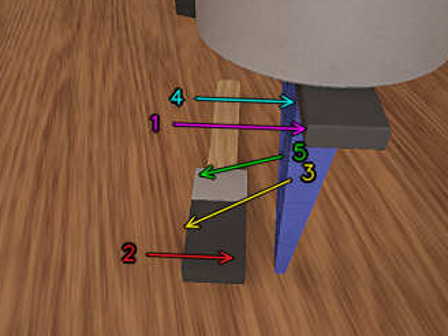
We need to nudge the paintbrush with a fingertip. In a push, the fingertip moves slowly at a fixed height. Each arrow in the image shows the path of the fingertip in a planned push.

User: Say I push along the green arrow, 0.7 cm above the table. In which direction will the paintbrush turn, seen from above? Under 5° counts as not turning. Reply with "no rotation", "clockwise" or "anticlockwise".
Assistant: no rotation
